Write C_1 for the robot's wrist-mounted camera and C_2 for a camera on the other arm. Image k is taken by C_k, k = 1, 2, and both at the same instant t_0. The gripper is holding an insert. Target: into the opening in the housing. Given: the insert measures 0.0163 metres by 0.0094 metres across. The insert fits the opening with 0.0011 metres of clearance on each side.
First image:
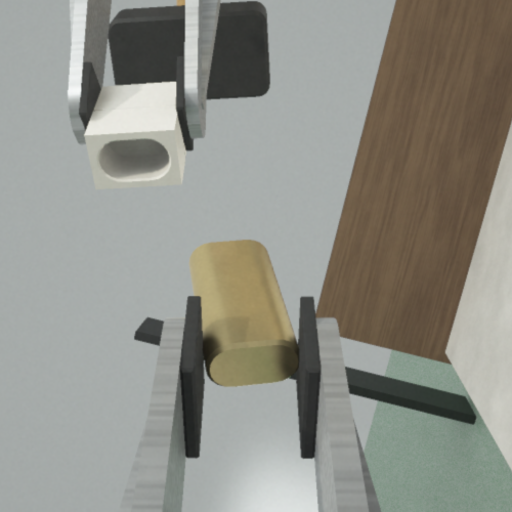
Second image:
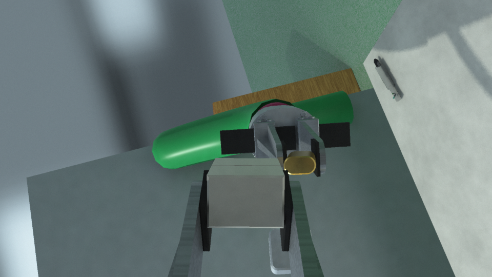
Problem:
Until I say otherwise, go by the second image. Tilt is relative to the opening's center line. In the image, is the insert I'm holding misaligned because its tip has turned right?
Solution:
No

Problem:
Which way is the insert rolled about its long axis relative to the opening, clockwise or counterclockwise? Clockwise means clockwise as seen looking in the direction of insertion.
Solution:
clockwise

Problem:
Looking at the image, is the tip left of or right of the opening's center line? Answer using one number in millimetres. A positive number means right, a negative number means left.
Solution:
26.4

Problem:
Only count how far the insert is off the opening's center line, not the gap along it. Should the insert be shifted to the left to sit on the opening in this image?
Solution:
Yes

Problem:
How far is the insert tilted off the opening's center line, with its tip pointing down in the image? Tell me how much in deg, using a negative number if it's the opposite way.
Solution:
-4

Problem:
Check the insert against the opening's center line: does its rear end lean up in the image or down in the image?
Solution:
down

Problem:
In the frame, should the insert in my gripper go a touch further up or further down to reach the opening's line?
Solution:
up

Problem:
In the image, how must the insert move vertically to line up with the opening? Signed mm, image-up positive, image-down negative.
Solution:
+4.3 mm
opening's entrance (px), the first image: (134, 160)
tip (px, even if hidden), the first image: (228, 259)
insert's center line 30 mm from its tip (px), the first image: (250, 350)
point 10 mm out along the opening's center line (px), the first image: (129, 180)
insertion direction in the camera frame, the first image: [0.01, -0.57, 0.82]
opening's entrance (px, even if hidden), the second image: (246, 179)
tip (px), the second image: (299, 165)
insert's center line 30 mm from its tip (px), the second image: (301, 159)
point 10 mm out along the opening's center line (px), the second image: (246, 174)
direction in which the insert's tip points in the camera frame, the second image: [-0.16, 0.05, -0.98]
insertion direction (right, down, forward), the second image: [-0.01, 0.12, -0.99]
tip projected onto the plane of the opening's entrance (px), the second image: (316, 191)
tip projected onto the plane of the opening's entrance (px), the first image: (233, 139)

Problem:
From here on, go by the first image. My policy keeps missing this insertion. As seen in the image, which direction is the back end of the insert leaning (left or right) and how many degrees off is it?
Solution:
Right, 8 degrees

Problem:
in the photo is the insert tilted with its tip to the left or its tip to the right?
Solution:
left
